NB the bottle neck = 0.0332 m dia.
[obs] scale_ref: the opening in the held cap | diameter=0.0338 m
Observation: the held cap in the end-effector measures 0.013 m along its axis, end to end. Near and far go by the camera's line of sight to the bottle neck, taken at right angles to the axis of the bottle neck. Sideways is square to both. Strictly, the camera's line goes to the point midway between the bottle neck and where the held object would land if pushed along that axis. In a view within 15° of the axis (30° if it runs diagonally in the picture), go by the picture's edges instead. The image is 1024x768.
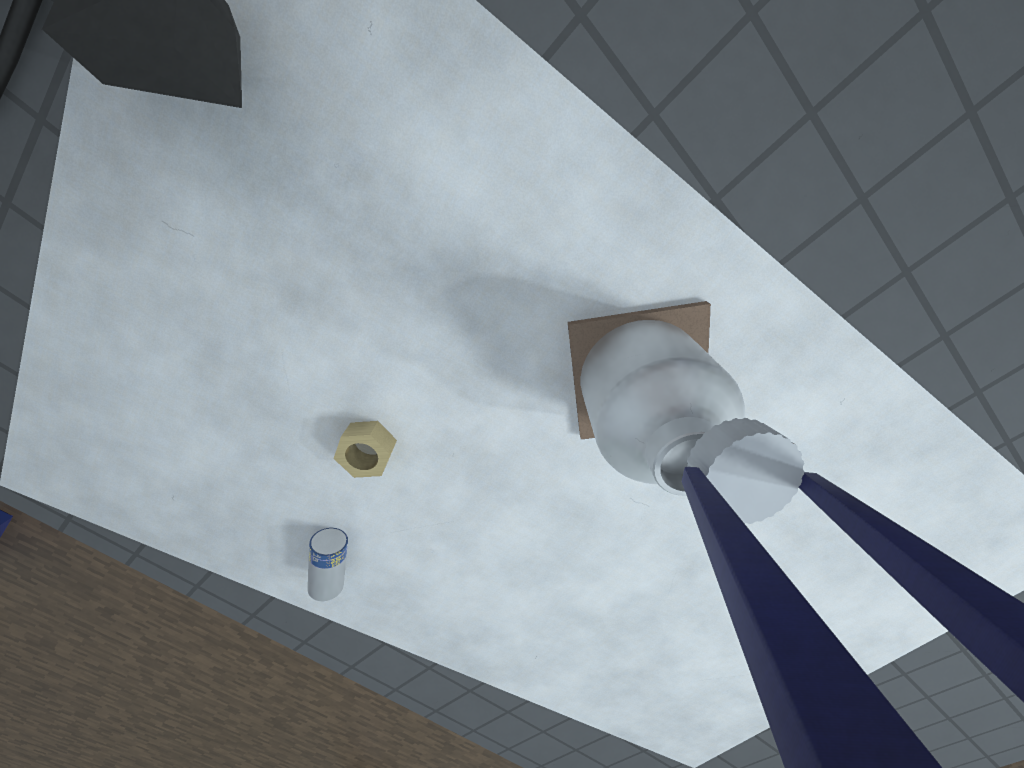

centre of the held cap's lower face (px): (732,462)
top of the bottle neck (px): (693,466)
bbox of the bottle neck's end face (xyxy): [655, 434, 732, 495]
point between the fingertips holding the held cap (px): (746,475)
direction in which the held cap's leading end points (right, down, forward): [-0.09, -0.31, 0.95]
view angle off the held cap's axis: 43°
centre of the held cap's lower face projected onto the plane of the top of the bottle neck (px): (722,449)
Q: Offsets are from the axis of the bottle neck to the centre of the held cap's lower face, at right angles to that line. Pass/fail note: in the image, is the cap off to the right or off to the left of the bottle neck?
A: Off to the right
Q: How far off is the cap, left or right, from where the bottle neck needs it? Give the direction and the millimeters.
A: 13.5 mm right
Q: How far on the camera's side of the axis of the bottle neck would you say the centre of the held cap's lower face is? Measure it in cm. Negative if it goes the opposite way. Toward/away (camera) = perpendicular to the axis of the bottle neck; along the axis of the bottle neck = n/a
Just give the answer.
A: +0.08
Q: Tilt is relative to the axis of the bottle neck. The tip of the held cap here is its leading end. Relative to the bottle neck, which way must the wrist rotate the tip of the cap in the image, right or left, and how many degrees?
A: Right, 10 degrees
